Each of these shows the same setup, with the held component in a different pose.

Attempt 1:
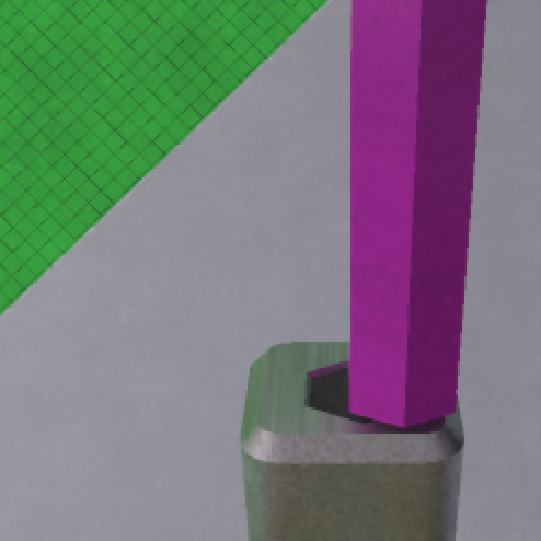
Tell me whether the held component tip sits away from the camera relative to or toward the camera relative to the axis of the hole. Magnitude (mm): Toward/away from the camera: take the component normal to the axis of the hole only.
Toward, 2.3 mm
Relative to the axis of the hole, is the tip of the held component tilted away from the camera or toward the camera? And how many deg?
Toward, 2.5°
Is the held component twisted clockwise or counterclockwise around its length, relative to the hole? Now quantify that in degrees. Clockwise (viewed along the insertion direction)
Clockwise, 0.2°
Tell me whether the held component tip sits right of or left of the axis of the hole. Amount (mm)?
Right, 3.6 mm
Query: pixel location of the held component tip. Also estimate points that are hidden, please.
[401, 398]
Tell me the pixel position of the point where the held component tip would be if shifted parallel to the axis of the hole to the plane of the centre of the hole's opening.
[401, 401]
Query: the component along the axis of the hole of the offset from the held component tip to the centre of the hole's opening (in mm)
0.4 mm

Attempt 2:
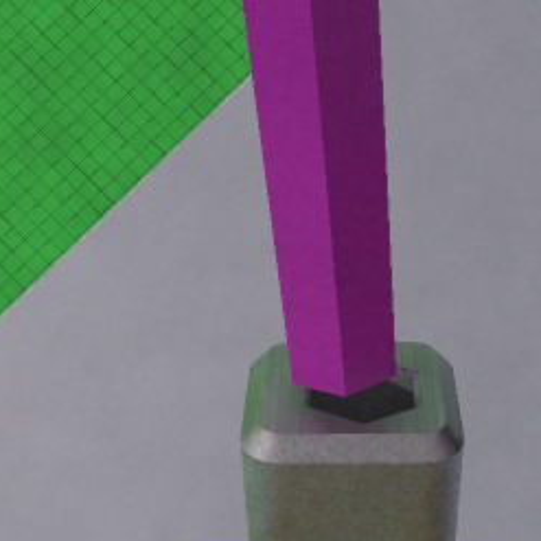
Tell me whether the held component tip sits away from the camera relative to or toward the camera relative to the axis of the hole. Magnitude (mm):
Away, 0.5 mm
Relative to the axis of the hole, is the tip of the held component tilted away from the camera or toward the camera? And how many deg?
Away, 3.4°
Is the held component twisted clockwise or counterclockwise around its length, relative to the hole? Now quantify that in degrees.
Counterclockwise, 1.8°
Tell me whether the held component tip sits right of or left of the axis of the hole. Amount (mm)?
Left, 1.9 mm
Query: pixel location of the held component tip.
[343, 363]
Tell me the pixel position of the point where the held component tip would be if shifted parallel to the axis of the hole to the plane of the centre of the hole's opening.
[343, 385]
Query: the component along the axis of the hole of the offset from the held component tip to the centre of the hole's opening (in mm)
2.3 mm

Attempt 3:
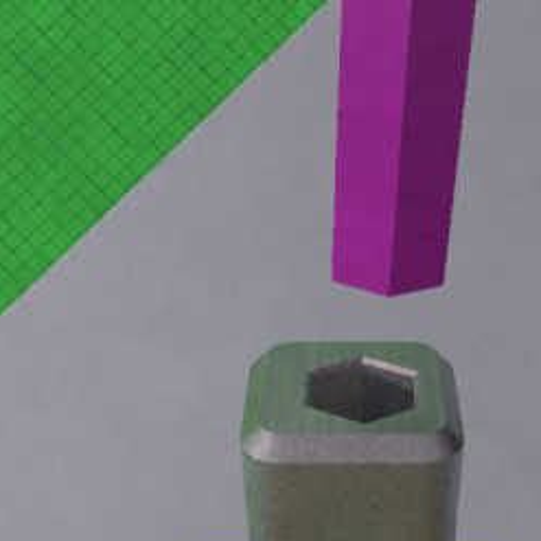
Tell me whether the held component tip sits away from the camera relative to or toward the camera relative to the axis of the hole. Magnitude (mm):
Away, 0.1 mm
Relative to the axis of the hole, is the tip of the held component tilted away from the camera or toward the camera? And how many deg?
0.0°
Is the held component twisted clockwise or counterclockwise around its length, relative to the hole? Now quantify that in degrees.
0.0°
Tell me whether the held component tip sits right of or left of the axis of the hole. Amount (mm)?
Right, 1.9 mm
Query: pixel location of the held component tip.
[386, 269]
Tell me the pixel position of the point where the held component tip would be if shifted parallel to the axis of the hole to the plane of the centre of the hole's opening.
[383, 388]
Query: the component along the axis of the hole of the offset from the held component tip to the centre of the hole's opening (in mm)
11.8 mm

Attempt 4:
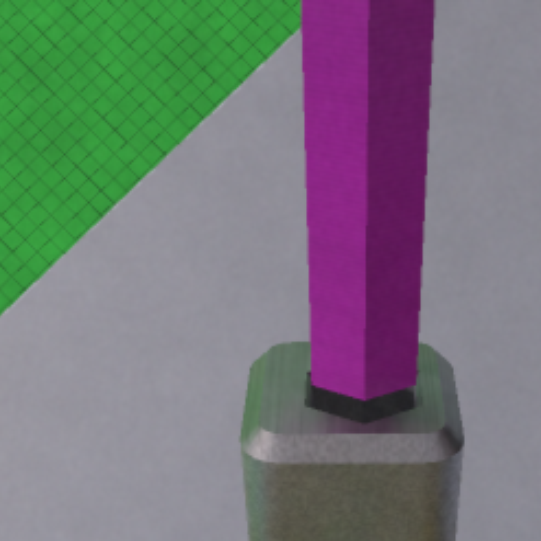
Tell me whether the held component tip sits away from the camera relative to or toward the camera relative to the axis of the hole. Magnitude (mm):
0.0 mm
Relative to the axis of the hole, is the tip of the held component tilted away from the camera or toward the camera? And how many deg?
0.0°
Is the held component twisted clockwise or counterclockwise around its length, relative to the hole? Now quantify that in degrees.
0.0°
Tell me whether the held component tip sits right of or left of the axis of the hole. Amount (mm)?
0.0 mm
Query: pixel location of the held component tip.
[363, 369]
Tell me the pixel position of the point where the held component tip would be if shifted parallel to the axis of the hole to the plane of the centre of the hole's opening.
[363, 388]
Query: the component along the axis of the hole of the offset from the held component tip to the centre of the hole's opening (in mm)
2.0 mm

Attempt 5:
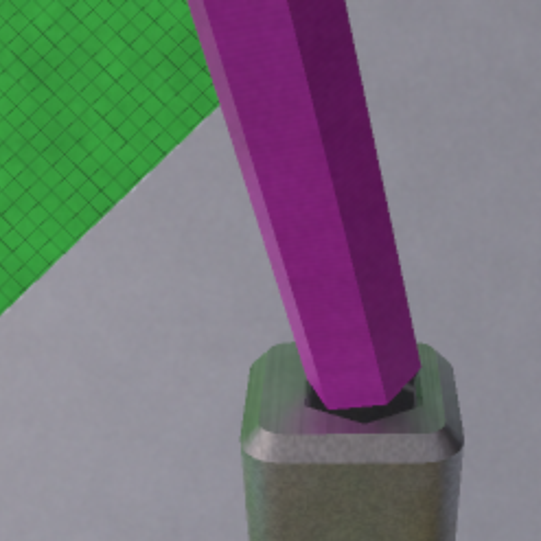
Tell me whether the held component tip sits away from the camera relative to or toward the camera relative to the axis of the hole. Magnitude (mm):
Away, 0.1 mm
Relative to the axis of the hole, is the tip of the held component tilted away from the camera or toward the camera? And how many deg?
Away, 8.8°
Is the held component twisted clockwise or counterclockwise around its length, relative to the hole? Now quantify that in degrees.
Counterclockwise, 21.7°
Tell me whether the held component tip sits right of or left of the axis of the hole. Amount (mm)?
0.0 mm
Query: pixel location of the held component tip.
[363, 373]
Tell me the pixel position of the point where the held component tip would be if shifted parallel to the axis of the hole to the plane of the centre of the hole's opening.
[363, 387]
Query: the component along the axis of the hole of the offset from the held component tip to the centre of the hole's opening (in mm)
1.5 mm

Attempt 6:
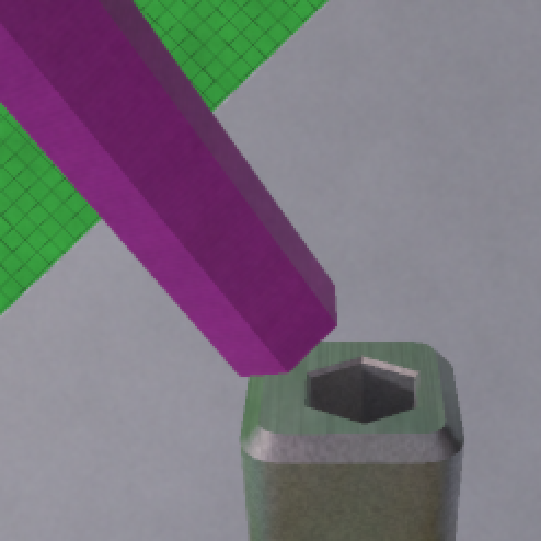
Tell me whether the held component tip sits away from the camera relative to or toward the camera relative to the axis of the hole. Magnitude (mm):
Toward, 6.5 mm
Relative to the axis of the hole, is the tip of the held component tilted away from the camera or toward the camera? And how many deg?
Away, 10.7°
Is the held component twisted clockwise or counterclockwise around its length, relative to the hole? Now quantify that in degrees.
Clockwise, 0.1°
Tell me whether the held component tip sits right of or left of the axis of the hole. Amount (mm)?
Left, 6.7 mm
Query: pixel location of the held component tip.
[287, 331]
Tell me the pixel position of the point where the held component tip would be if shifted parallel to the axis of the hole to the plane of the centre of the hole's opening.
[291, 426]
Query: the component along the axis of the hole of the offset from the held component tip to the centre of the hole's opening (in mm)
9.3 mm

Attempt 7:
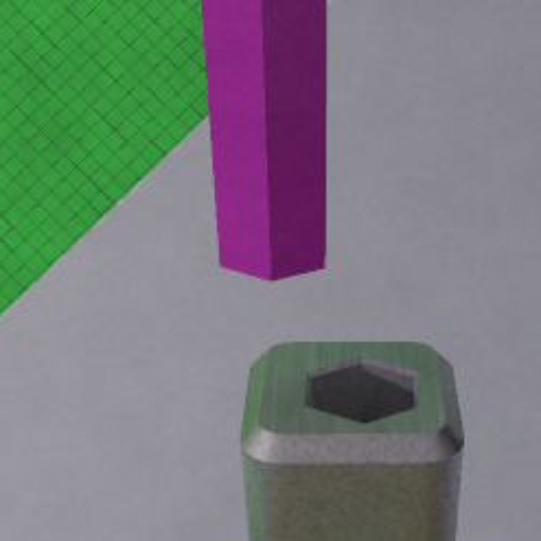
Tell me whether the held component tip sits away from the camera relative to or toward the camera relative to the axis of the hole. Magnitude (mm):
Away, 6.6 mm
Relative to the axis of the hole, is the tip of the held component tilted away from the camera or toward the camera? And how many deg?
Away, 2.1°
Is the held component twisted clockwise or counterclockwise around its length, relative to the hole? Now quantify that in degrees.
Counterclockwise, 0.1°
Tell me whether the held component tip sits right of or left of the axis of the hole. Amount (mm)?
Left, 8.1 mm
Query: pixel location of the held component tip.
[274, 254]
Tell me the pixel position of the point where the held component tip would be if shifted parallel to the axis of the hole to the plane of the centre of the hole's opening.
[279, 356]
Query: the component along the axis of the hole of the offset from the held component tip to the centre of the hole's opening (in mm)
10.6 mm

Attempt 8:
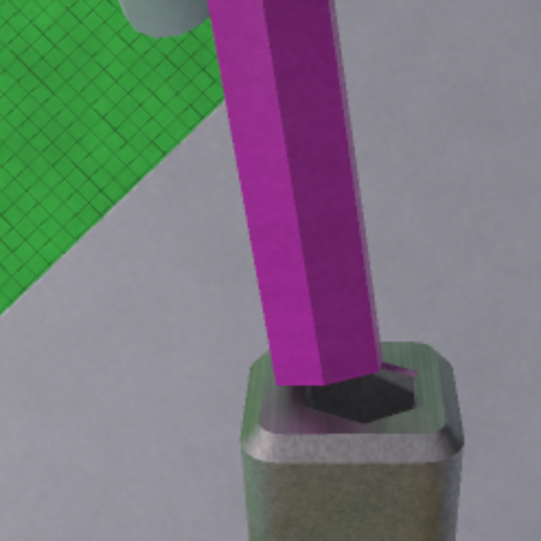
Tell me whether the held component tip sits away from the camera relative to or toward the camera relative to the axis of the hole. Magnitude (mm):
Away, 0.1 mm
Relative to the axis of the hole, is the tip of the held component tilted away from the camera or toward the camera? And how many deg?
Toward, 17.2°
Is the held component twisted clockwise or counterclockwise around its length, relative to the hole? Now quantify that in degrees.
Clockwise, 4.1°
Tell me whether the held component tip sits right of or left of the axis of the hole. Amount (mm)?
Left, 3.1 mm
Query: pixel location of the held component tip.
[330, 371]
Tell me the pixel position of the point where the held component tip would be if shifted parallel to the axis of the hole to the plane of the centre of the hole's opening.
[330, 388]
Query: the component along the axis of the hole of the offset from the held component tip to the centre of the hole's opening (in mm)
1.7 mm
